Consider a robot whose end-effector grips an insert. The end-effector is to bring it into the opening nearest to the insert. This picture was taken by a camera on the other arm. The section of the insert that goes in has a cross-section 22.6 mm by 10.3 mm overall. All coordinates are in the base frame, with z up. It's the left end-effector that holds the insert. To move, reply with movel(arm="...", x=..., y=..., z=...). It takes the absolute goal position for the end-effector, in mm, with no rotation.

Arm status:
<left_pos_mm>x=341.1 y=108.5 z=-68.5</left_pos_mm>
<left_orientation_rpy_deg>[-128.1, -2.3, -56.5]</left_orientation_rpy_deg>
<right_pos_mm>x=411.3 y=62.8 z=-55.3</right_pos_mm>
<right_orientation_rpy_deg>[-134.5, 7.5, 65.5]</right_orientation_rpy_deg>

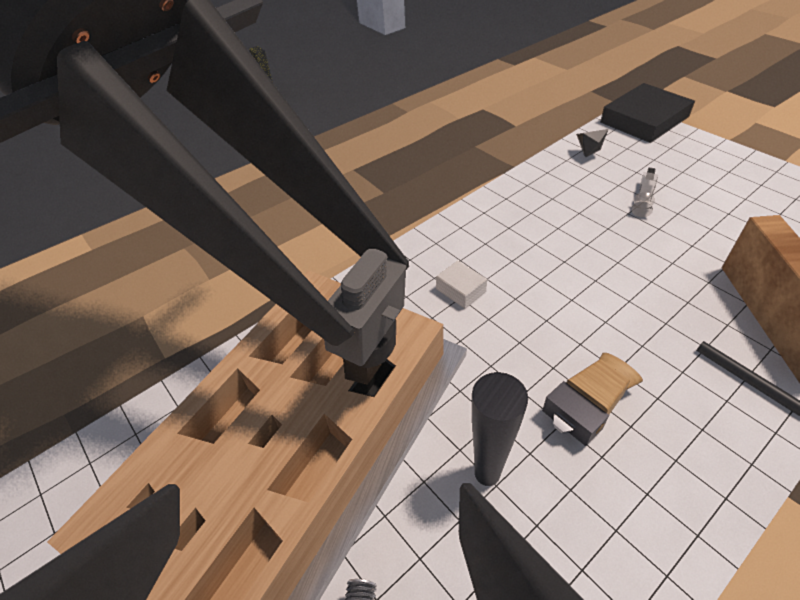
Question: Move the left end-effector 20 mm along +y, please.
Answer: movel(arm="left", x=341.1, y=128.5, z=-68.5)
